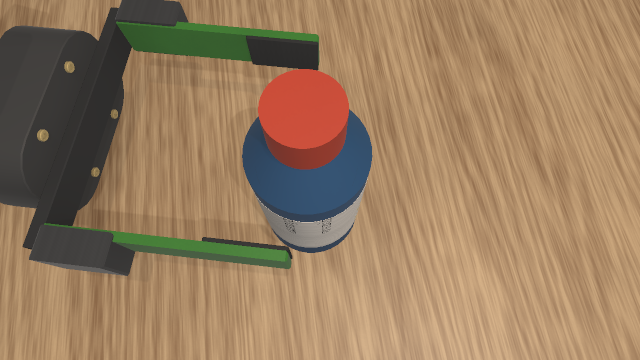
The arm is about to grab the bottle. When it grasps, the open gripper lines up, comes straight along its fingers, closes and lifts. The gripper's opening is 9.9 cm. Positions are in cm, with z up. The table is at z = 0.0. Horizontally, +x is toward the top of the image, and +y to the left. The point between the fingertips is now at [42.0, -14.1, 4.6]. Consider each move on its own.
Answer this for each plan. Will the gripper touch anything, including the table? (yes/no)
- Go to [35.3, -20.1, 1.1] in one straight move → yes
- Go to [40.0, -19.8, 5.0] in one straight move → no
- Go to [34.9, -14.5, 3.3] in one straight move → yes
